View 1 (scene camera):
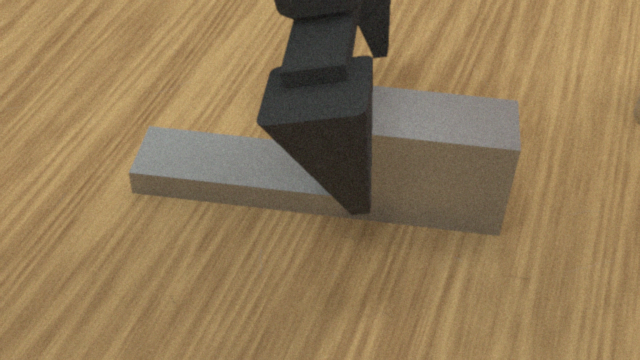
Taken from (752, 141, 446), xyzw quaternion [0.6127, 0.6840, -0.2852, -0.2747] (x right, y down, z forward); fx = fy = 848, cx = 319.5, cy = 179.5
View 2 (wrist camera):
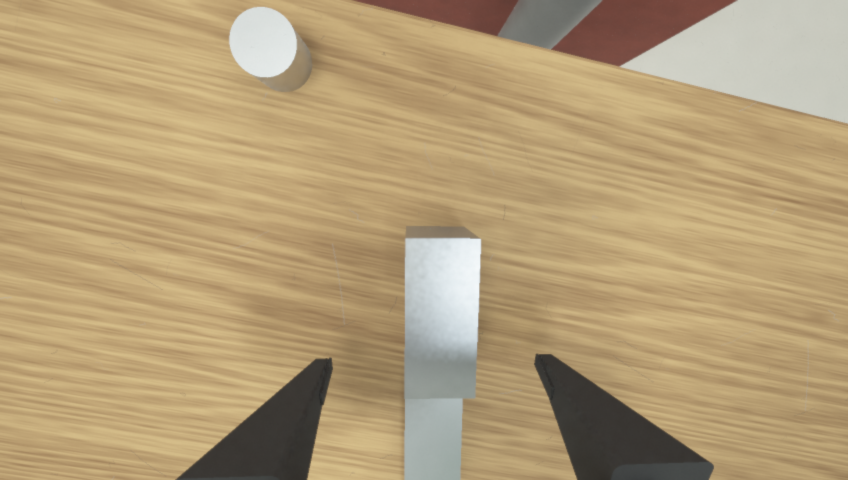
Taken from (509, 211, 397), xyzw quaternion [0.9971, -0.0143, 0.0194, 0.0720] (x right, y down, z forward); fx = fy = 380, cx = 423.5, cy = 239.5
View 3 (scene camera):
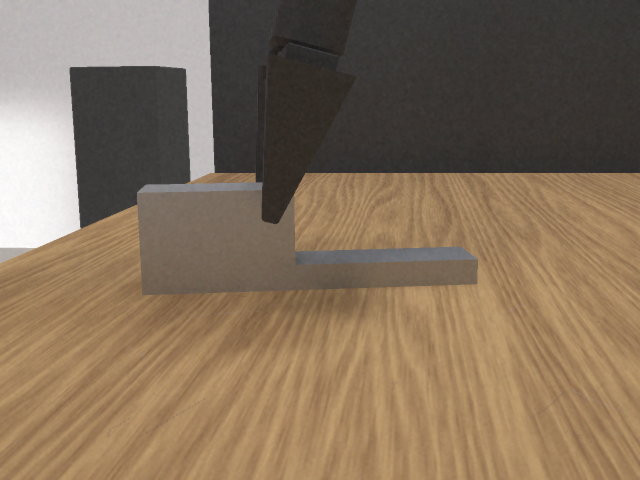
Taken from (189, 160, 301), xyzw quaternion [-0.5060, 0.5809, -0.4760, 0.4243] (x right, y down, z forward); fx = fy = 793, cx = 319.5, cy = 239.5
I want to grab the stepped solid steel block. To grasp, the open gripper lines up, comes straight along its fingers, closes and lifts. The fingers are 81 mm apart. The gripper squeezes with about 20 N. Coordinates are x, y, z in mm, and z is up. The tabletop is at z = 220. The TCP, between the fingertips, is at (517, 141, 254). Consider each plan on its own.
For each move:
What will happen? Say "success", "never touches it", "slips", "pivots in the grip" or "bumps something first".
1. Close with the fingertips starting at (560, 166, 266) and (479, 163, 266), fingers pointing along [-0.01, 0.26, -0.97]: never touches it
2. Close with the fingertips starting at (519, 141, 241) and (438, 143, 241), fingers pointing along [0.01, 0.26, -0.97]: bumps something first
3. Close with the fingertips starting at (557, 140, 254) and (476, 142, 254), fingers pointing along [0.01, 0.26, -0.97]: success
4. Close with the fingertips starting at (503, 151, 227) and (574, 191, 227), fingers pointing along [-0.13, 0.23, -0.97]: bumps something first
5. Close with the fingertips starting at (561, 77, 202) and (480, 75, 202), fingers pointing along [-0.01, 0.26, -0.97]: bumps something first
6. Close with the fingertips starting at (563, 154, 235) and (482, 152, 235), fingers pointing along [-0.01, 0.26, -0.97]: success
